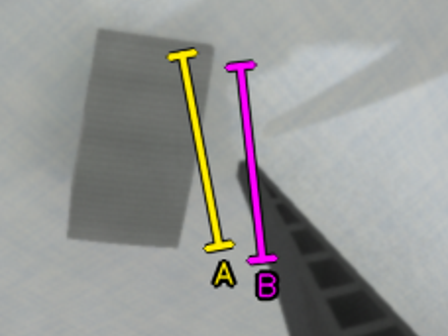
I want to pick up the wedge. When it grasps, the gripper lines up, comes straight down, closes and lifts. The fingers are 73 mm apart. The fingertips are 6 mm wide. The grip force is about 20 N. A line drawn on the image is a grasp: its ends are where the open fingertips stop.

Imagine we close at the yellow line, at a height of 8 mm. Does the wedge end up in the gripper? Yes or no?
No
